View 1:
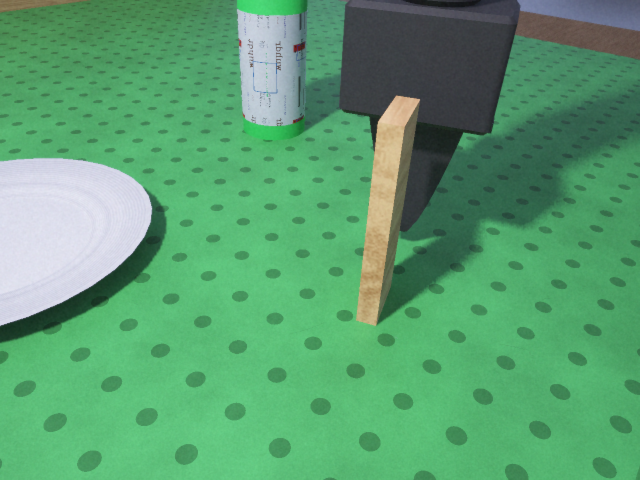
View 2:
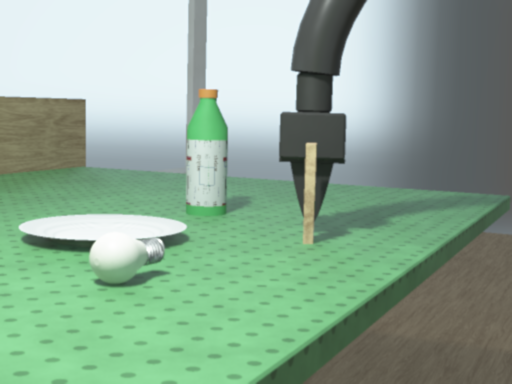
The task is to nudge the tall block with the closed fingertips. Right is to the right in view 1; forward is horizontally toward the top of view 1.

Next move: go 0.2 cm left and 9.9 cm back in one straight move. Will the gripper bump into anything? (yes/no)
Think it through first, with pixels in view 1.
Path of the gripper's tip: (400, 229) to (419, 331)
Height above the table: 1.4 cm to 1.4 cm
After 2.1 cm, the body of the gripper hits the tall block at (414, 135).
Answer: yes
